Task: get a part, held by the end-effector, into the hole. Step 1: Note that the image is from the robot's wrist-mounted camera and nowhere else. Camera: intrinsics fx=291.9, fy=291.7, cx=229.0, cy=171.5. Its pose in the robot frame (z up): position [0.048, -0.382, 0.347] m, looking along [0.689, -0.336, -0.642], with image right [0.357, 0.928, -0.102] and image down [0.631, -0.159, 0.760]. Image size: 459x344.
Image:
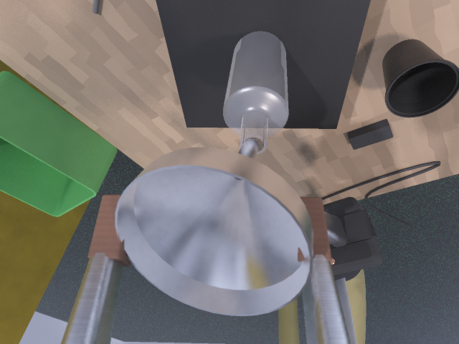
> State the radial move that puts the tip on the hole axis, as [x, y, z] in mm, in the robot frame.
[1.3, 0.6, 0.0]
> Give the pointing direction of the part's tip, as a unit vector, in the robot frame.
[0.32, 0.03, -0.95]
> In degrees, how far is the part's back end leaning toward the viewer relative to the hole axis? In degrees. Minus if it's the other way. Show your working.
If it were straight, the part would be seen about 44° from end-on
It's seen about 28° from end-on
Its back end leans 44 - 28 = 16° toward the viewer, so its tip points away from the viewer
Answer: 16
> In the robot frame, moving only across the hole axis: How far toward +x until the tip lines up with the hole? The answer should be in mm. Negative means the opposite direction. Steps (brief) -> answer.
Move to the right ≈ 1.1 mm, along [0.35, 0.94, 0.00]
Move away from the viewer ≈ 1.0 mm, along [0.94, -0.35, 0.00]
x: 1.1 × 0.35 + 1.0 × 0.94 = 1.3 mm
Answer: 1.3
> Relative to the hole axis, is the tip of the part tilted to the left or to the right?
Right
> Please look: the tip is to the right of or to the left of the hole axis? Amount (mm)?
1.1 mm left
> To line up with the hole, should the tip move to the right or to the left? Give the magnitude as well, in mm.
1.1 mm right
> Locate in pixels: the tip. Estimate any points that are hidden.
(251, 145)
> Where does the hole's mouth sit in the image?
(253, 145)
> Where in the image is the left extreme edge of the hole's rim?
(242, 144)
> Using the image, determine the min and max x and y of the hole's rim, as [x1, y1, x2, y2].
[242, 137, 263, 152]
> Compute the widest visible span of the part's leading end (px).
15
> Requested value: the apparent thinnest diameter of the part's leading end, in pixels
14
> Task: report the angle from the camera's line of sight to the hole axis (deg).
44
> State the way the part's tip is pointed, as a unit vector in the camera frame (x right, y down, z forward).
[0.24, -0.52, 0.82]
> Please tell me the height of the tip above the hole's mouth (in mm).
1.4
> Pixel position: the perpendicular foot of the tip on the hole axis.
(253, 147)
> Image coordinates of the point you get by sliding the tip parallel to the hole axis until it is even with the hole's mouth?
(251, 143)
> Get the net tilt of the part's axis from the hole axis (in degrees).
19
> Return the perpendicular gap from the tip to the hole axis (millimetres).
1.5
